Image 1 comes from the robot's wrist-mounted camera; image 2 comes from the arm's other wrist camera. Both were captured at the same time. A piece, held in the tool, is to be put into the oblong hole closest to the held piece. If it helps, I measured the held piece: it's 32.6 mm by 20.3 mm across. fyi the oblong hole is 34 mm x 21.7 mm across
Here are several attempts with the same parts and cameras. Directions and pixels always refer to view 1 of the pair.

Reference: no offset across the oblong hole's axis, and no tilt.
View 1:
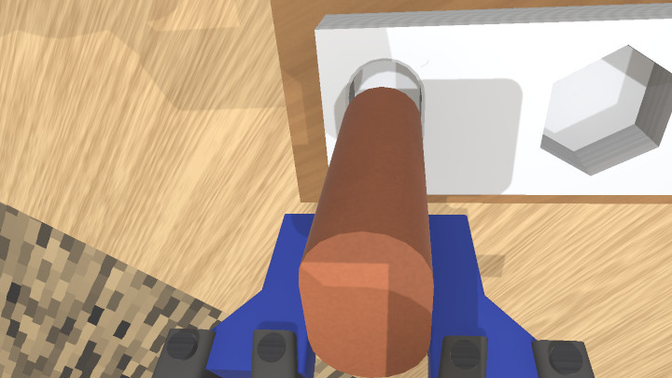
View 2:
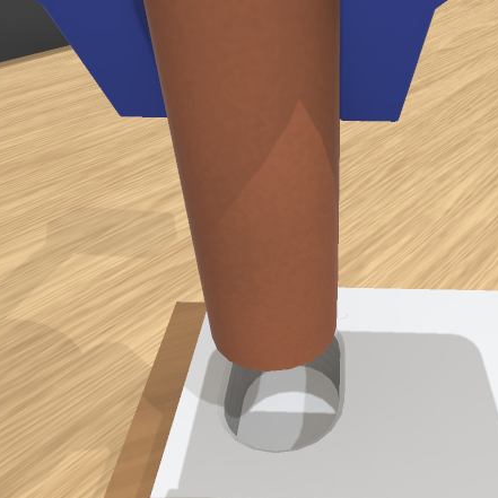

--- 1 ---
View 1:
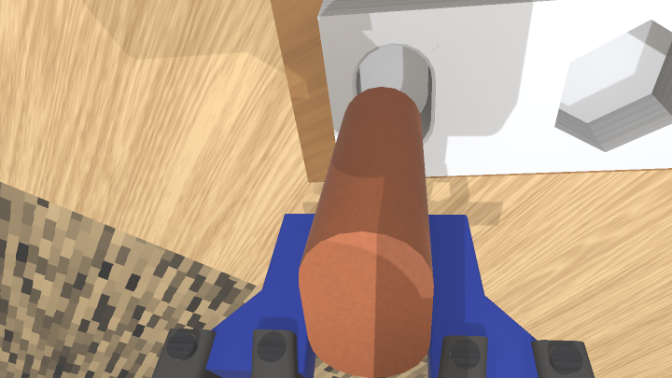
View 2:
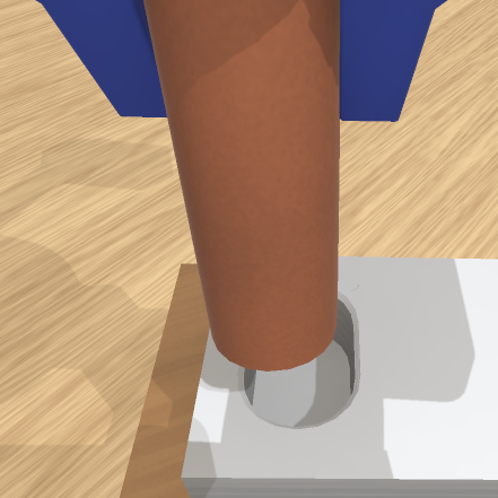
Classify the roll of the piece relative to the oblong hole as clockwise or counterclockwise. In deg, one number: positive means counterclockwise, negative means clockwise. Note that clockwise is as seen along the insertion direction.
-1.6
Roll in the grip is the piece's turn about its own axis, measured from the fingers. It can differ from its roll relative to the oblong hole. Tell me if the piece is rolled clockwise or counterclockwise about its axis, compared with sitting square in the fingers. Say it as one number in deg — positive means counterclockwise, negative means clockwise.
0.0
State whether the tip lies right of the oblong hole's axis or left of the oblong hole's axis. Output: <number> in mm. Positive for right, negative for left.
-3.2
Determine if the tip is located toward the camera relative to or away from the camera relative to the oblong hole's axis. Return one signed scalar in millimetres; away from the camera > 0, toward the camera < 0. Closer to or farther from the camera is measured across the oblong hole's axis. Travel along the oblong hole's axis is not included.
2.8
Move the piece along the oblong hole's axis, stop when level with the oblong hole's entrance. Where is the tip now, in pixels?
(383, 113)

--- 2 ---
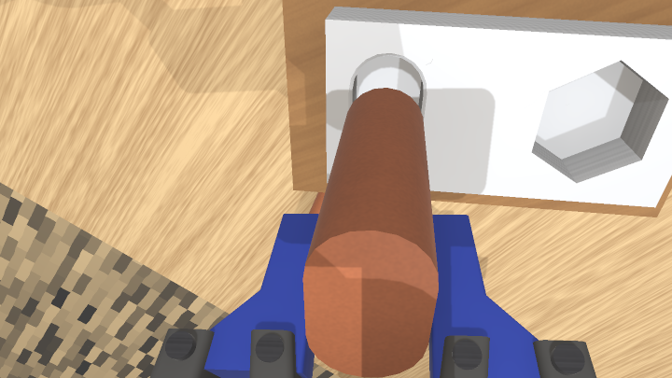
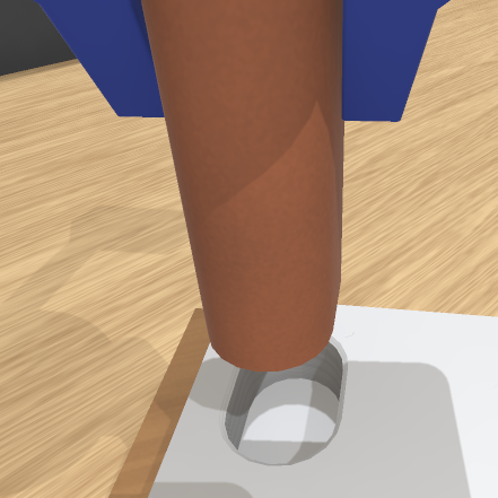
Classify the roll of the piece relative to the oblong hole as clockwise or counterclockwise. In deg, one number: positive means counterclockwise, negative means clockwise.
0.0
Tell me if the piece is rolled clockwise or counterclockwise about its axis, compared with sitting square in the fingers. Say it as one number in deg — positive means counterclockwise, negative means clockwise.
-4.9
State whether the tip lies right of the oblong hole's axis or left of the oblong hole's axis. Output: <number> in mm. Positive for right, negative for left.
-0.1
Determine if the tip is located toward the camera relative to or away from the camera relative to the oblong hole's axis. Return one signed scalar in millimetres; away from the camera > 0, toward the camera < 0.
0.6
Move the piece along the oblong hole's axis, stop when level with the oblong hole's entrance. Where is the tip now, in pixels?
(385, 114)

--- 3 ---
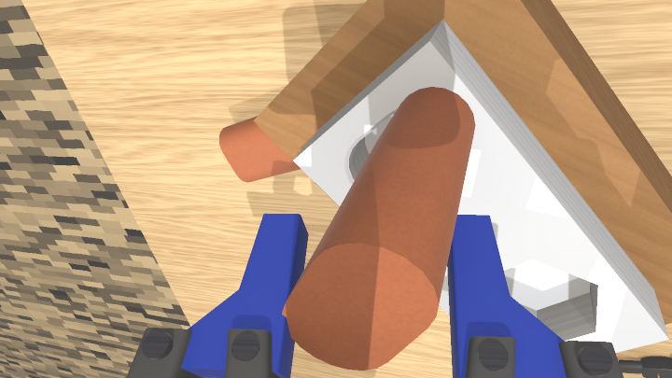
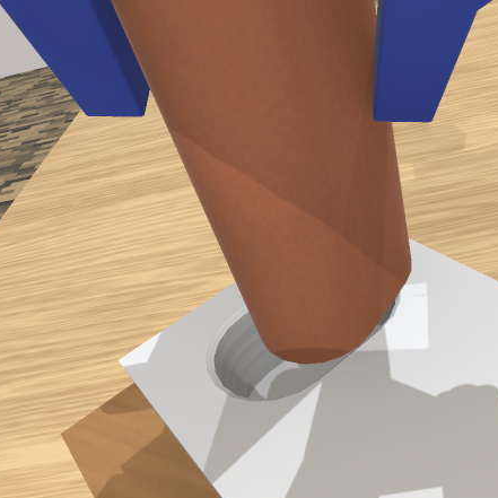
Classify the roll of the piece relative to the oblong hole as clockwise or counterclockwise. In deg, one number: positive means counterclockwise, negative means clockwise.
17.5
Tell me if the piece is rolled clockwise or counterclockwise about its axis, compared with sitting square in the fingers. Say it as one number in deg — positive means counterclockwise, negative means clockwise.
-30.4
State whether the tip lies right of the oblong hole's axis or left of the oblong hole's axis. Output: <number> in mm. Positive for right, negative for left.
3.5
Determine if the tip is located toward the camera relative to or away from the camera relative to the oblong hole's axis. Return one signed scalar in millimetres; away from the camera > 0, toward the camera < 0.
-7.0
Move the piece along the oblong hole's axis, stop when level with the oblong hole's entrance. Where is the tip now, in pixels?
(421, 143)

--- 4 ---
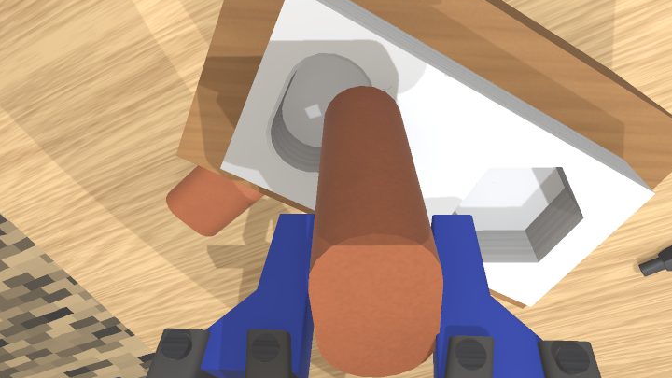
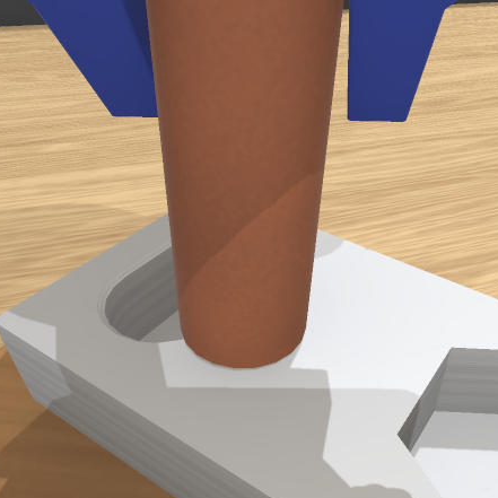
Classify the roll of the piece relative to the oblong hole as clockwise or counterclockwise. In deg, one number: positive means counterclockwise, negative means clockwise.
30.3
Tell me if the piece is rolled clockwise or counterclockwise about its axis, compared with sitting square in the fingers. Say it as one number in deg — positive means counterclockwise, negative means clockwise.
0.0
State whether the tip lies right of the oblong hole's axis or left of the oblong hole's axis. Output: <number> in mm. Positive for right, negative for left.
13.0
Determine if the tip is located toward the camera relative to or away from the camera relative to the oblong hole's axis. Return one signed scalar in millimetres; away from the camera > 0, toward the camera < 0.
3.6
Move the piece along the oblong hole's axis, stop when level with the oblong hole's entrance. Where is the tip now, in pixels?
(364, 142)

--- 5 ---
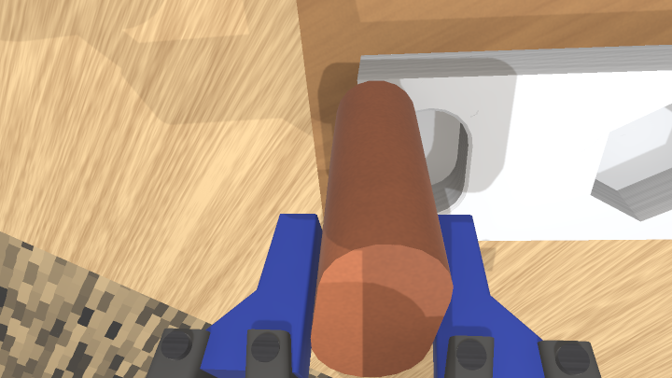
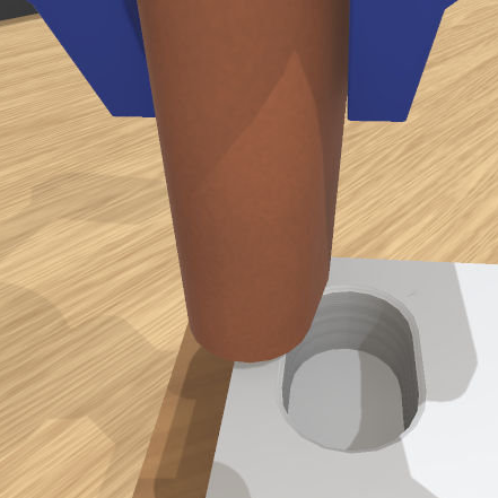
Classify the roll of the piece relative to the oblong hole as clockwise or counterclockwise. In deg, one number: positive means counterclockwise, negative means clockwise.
-12.1
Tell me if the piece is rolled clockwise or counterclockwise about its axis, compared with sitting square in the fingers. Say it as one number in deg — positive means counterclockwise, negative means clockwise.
-12.2
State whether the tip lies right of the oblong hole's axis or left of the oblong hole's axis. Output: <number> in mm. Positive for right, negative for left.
-15.0
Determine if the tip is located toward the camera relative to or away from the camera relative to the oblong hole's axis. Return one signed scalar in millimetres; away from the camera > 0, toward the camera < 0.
-11.9
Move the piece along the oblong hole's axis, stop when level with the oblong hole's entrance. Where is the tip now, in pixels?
(372, 133)
